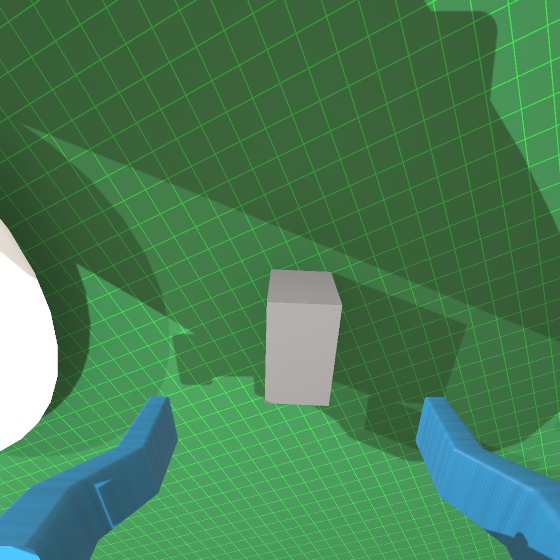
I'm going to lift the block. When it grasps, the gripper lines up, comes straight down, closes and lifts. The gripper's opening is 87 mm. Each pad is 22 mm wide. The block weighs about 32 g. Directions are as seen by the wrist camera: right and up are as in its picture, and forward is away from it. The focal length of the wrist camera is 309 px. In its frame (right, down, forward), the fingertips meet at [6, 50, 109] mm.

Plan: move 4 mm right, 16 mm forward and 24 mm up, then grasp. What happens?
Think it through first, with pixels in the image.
Open fingertips: [196, 344] and [410, 343]
Their height above the table: 19 mm
Way in: clear.
The fingers overlap it by 11 mm from their tips.
Width at the pads: 25 mm
Once gripped, the pads press on it head-on.
Weight: about 32 g
Center of mass: [298, 335], 1 mm horizontally from the middle of where it's gripped
The pads can hold that.
Answer: It's held firmly, and lifts cleanly.

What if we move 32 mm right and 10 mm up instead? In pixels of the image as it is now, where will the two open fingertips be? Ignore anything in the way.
[263, 392] and [511, 393]

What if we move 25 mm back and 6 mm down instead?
[143, 481] and [461, 483]

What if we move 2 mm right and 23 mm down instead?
[180, 483] and [426, 485]

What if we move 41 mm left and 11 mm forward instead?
[78, 407] and [300, 407]

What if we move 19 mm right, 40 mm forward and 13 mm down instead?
[240, 408] and [421, 409]

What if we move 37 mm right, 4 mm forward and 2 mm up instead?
[276, 409] and [516, 409]
